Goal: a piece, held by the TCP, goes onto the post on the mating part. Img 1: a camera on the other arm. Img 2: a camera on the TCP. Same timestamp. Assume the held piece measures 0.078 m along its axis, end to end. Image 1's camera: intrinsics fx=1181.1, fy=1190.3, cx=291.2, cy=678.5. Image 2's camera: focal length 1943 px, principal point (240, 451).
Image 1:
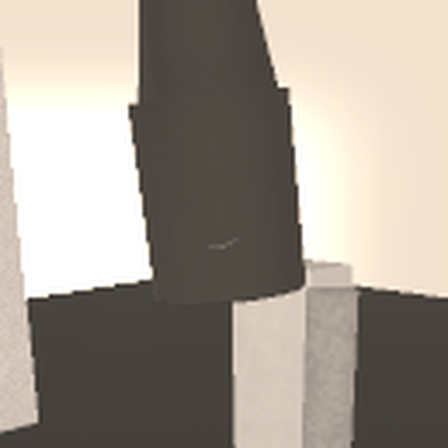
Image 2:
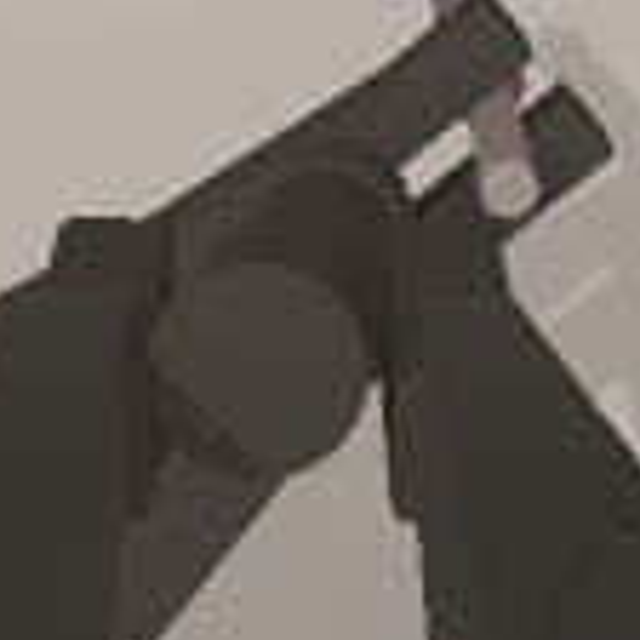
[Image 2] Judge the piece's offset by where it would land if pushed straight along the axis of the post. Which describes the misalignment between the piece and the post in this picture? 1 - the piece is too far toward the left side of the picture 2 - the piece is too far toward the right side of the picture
1
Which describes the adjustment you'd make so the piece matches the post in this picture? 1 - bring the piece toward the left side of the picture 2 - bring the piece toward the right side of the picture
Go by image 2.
2
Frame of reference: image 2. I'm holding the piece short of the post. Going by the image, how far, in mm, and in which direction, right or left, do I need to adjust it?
19 mm, right
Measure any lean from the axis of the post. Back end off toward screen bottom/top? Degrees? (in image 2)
Toward screen top, 6.4°
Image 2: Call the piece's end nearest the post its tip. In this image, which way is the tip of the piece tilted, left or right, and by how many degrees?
Right, 3.3 degrees
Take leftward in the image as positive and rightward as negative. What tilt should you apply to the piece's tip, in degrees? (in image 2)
3.3°
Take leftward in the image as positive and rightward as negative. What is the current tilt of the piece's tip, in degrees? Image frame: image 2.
-3.3°
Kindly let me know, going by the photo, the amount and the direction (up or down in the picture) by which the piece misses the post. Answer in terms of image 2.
Down, 2 mm
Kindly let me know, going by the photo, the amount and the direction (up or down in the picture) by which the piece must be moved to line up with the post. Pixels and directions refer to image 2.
Up, 2 mm
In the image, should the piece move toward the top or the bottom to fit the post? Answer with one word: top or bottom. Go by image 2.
top
